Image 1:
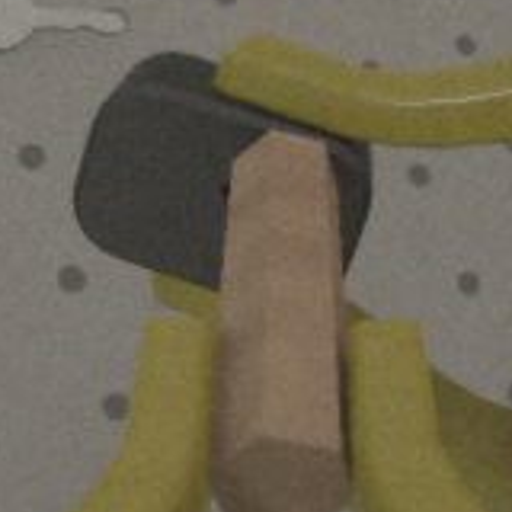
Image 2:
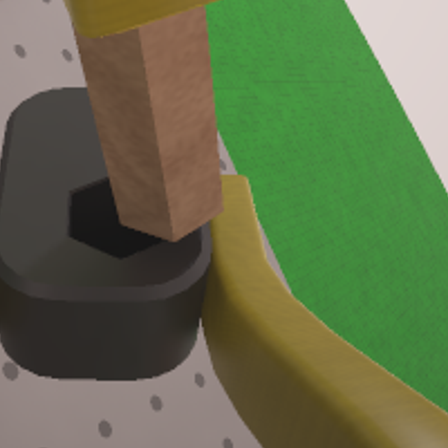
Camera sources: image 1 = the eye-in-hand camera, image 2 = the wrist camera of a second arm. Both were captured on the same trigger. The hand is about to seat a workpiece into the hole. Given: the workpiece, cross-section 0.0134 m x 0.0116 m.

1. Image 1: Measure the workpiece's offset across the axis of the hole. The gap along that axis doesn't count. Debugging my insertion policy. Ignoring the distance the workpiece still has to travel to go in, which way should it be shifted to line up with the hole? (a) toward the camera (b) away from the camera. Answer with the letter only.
b

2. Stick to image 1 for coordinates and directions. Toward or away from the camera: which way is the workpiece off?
Toward the camera

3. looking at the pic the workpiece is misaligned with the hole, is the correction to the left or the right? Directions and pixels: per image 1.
to the left

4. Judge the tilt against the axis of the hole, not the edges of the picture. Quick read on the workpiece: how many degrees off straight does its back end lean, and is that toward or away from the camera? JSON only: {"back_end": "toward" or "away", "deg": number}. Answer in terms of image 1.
{"back_end": "away", "deg": 10.2}

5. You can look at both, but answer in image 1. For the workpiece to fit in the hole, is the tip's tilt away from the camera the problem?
No

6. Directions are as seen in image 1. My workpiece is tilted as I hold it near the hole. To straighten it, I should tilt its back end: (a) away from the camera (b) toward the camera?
b

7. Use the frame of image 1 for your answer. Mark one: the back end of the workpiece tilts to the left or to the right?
right

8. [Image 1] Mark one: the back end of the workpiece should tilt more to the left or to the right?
left

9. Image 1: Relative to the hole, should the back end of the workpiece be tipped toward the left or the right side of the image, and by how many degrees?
Toward the left side, 5.7 degrees
